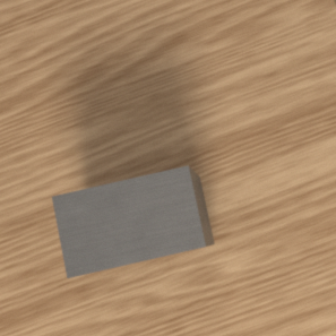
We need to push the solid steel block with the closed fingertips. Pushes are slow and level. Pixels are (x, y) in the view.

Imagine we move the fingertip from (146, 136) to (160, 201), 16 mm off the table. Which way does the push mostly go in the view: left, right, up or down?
down

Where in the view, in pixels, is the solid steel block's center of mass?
(140, 222)

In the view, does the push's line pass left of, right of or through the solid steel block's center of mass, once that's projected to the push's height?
Right of it

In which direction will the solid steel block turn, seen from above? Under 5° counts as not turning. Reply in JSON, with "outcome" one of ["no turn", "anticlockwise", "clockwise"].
{"outcome": "clockwise"}
